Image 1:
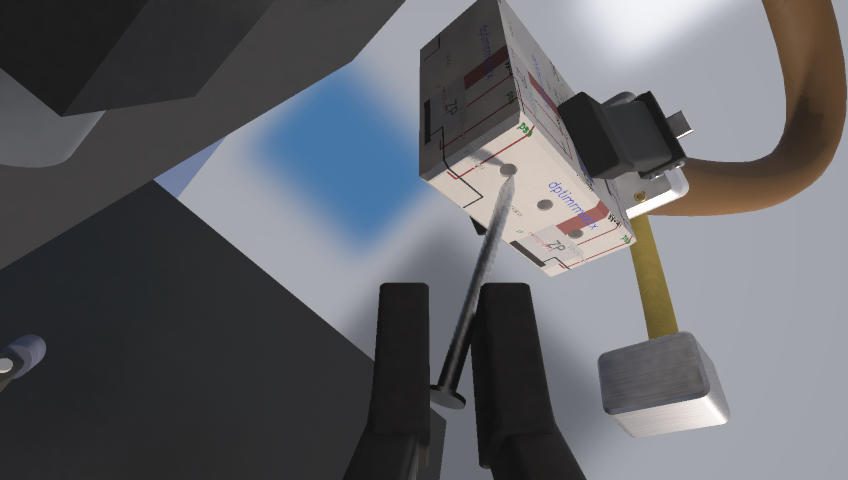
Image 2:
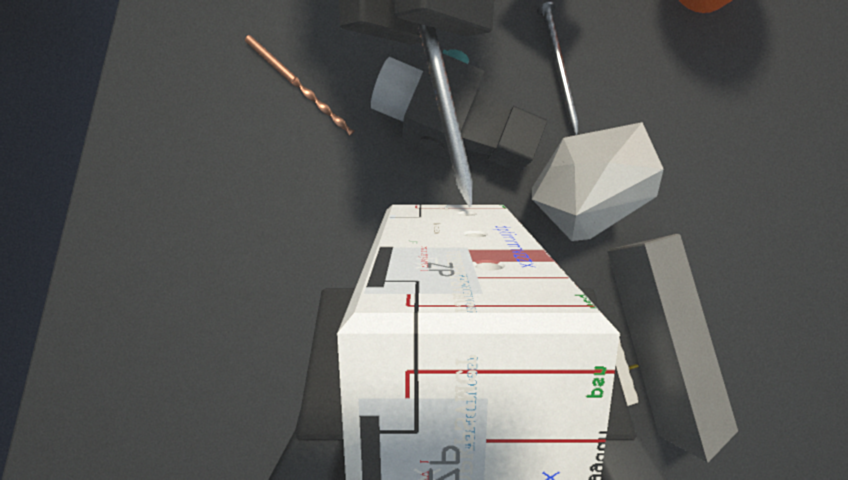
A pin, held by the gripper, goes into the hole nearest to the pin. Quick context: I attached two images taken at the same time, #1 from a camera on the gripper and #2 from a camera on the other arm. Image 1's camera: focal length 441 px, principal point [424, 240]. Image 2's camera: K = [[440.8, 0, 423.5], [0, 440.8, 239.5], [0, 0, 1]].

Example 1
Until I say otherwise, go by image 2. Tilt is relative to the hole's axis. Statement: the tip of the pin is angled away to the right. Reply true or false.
true

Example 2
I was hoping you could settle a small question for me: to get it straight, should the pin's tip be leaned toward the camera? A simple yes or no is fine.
No

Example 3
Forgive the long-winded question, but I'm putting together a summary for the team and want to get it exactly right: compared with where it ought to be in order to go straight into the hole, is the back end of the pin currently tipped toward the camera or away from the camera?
Away

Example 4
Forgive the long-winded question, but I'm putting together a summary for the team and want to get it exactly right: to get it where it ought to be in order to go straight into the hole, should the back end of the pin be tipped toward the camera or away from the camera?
Toward

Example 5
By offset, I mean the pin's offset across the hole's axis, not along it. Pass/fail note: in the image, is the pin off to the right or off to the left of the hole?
Off to the right

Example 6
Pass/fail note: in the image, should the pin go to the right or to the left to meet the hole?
To the left

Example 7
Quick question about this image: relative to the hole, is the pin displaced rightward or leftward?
It's displaced rightward.
